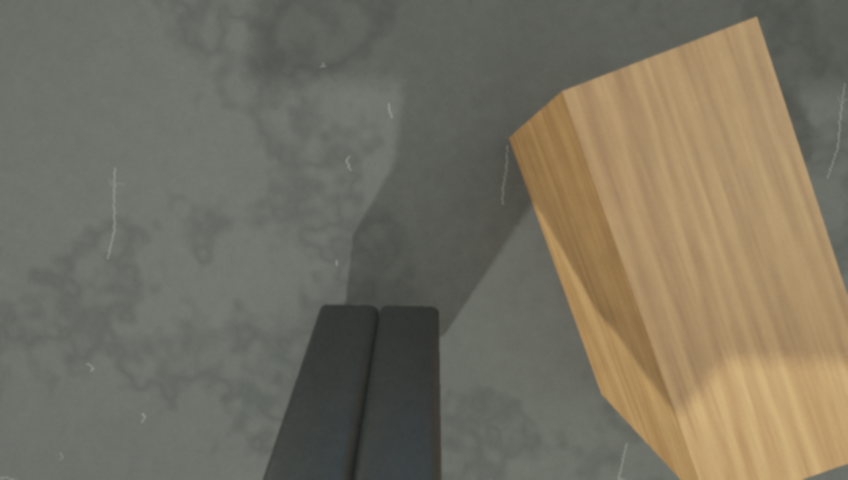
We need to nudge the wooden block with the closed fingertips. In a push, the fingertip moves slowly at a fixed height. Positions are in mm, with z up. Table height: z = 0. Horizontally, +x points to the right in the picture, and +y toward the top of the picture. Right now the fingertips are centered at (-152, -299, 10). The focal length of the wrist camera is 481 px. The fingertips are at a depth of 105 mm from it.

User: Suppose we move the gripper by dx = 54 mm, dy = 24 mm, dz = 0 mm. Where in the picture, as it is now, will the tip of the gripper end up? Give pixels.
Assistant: (634, 227)

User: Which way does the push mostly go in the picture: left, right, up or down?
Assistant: right

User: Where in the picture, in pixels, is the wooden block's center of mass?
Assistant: (658, 256)

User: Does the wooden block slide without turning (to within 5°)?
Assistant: No

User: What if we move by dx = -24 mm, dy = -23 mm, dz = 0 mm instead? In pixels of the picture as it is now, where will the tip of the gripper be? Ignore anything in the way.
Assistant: (271, 442)
